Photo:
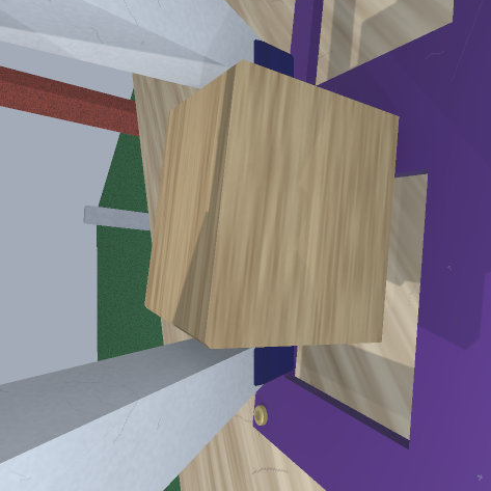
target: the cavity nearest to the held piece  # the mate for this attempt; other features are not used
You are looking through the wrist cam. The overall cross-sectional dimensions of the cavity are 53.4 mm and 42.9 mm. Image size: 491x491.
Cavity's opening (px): (344, 290)
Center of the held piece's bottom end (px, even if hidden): (335, 226)
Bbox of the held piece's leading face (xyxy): [286, 121, 398, 337]
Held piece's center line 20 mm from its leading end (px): (266, 216)
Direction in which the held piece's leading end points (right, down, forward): [0.85, 0.13, 0.51]
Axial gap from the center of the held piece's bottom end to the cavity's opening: 1.5 mm
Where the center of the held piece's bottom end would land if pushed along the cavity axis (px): (339, 227)

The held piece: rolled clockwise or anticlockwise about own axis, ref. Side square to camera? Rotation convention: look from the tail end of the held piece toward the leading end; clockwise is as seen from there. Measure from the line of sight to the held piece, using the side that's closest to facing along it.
Anticlockwise

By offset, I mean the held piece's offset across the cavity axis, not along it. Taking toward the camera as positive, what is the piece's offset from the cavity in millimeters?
-3.6 mm

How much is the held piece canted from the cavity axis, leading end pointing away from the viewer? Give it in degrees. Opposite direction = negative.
1
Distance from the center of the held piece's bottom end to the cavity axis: 15.4 mm
